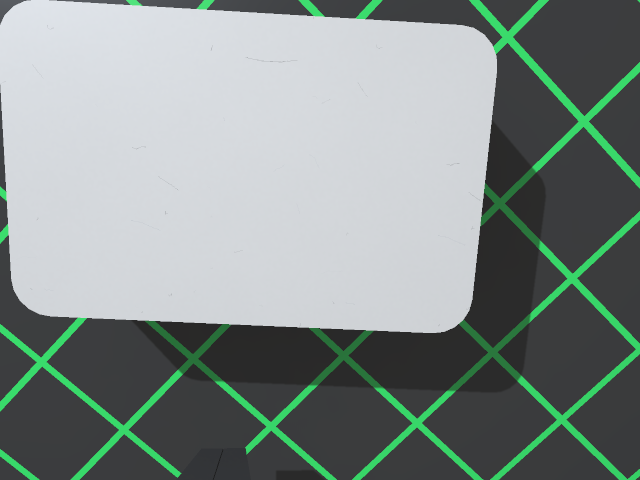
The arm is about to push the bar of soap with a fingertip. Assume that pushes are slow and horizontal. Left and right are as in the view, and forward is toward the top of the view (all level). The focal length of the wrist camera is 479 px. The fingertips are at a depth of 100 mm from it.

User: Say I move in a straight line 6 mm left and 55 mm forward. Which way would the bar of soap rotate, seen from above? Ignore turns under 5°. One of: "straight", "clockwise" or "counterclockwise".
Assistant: clockwise
